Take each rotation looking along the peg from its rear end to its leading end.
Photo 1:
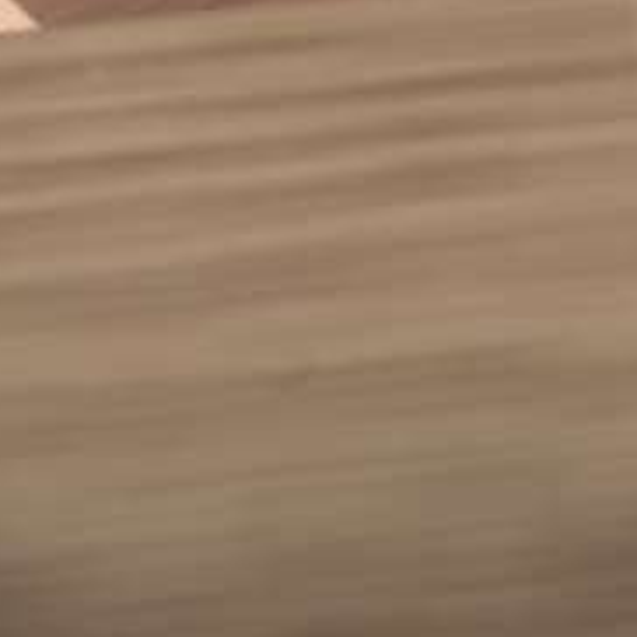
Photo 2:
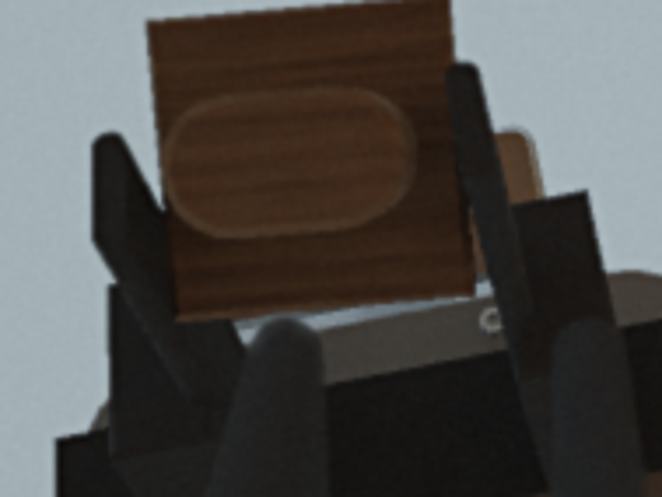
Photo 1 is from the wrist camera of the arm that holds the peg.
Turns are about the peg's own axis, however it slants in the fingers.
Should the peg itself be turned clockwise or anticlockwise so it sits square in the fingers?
clockwise
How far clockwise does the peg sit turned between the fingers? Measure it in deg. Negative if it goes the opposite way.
-6
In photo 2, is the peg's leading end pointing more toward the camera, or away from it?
toward
